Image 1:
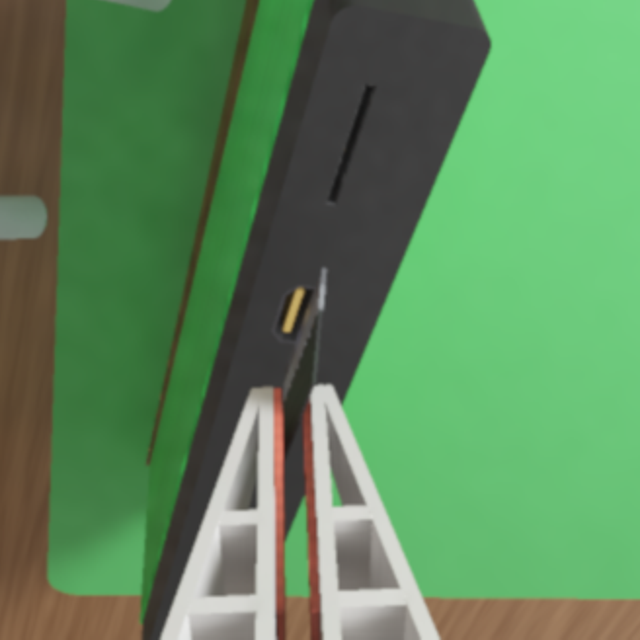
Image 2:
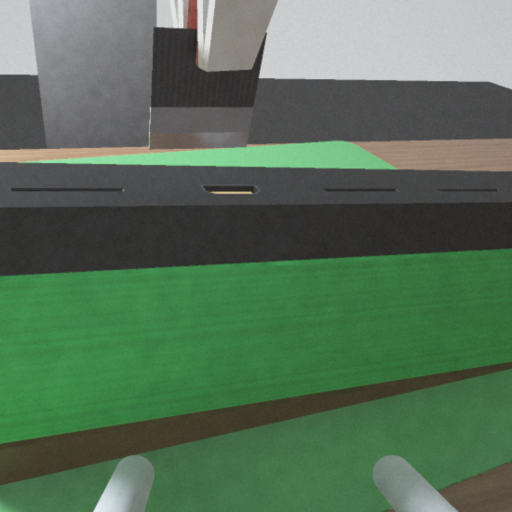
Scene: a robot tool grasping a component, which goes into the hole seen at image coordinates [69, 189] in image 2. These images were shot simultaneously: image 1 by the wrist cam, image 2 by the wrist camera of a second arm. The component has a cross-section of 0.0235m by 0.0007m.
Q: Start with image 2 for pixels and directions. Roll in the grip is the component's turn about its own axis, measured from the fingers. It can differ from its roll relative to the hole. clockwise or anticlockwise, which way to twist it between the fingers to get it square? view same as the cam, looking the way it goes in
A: anticlockwise
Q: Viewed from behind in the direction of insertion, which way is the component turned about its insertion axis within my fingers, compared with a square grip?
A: Clockwise
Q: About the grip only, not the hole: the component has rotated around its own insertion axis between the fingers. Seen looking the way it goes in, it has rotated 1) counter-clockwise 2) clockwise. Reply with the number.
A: 2
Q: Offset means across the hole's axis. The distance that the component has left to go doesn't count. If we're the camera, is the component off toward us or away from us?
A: away from us
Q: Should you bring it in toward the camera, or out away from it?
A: In toward the camera
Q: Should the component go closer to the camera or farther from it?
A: Closer
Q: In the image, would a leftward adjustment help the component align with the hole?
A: Yes
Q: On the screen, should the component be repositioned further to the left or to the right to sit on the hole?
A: It should be repositioned further to the left.
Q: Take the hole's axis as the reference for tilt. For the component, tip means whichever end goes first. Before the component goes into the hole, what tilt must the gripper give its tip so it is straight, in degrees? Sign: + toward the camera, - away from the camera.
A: +10°
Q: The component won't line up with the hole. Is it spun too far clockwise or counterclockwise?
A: It's spun 2° too far clockwise.
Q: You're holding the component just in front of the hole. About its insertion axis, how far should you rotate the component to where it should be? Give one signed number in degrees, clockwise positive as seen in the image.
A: -2°
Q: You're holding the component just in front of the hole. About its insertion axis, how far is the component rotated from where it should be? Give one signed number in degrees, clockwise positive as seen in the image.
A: +2°
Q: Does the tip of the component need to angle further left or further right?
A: Further left
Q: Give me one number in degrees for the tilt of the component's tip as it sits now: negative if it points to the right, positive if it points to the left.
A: -2°
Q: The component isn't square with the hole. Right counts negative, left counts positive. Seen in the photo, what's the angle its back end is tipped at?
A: 2°
